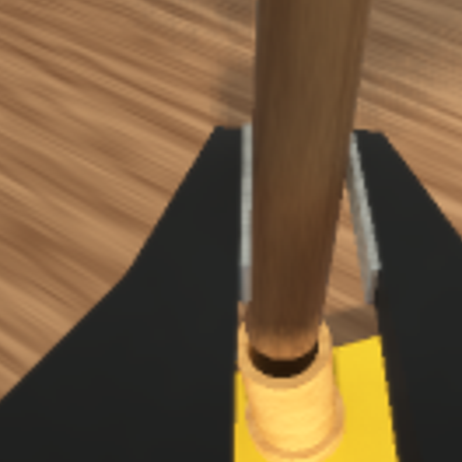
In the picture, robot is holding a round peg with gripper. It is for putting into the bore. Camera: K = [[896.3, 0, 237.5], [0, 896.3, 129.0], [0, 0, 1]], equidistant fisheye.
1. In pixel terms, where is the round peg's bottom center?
(282, 326)
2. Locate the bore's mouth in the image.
(282, 345)
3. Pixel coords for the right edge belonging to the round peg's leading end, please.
(319, 322)
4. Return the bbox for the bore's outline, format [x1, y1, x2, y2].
[246, 313, 318, 378]
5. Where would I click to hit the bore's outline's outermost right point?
(318, 339)
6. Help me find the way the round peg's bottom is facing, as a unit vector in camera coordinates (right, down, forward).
[-0.01, 0.68, 0.73]
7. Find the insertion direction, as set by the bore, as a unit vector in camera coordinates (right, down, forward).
[0.12, 0.62, 0.77]
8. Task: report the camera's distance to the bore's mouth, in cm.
16.7 cm
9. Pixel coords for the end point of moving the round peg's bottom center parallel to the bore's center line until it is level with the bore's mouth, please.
(287, 354)
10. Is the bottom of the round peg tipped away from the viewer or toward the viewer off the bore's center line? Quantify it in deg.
3° toward
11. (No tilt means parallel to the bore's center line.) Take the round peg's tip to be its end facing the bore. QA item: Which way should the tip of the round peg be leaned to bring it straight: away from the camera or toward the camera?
The tip should be leaned 3° away from the camera.
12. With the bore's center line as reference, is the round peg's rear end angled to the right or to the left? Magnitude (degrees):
8° right
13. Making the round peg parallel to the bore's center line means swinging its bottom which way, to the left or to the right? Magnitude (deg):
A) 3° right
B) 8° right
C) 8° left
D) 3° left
B
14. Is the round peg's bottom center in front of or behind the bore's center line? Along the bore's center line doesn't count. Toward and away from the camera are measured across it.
in front
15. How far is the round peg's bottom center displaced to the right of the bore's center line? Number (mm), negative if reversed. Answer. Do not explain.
0.6
